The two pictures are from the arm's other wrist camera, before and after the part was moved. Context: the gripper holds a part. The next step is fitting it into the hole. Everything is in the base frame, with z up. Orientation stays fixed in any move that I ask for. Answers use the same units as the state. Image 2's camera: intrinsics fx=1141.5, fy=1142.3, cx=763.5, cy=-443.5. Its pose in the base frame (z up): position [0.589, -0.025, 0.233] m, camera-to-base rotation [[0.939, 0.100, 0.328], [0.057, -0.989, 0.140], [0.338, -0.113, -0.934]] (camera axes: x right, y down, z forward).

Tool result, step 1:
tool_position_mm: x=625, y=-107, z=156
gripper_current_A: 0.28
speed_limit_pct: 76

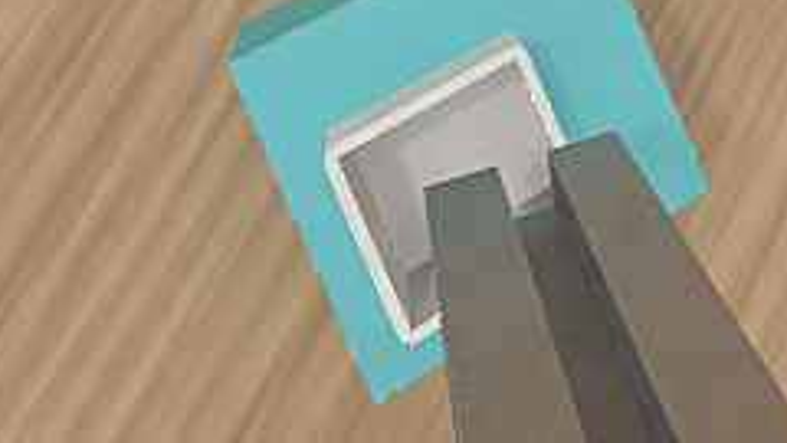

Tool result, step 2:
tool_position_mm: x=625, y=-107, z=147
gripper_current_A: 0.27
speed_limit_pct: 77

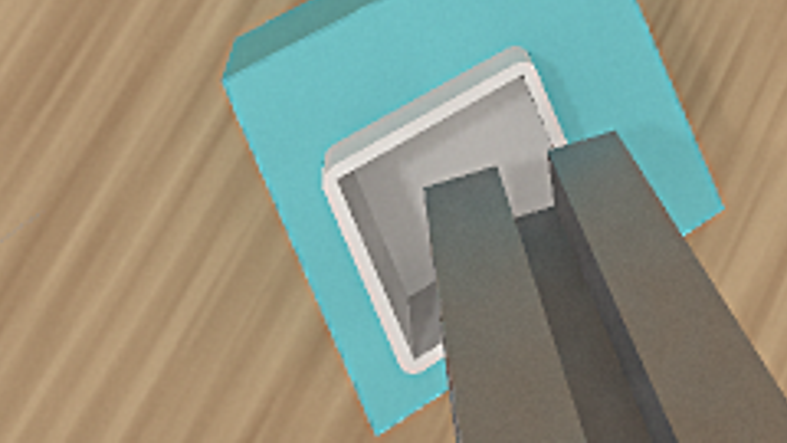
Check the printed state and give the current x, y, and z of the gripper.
x=625, y=-107, z=147
